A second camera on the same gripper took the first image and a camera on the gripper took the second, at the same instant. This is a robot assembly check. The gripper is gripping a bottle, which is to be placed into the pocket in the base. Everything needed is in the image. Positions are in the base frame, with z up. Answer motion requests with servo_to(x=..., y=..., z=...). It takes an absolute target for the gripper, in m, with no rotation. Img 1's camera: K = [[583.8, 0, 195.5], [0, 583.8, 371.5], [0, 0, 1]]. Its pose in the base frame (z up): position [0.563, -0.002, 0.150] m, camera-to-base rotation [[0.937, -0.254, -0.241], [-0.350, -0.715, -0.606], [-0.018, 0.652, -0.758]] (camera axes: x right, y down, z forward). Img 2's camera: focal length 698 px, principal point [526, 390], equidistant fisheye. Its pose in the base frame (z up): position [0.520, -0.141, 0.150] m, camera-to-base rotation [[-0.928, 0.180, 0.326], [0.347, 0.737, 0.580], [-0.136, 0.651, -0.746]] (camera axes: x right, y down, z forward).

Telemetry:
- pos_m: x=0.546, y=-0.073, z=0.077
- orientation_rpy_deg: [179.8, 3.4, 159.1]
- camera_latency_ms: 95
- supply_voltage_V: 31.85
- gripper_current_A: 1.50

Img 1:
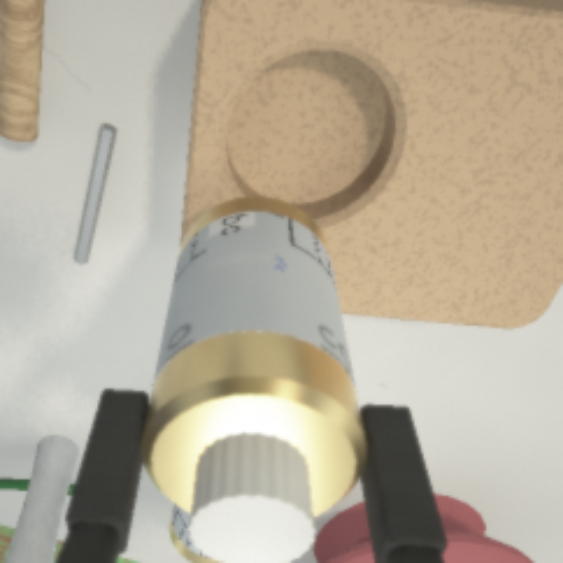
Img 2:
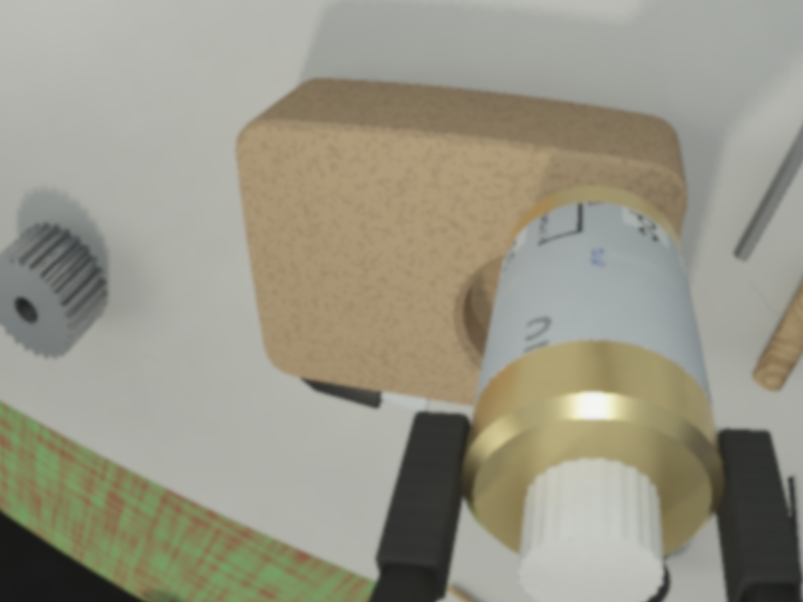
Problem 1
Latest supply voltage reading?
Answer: 31.85 V
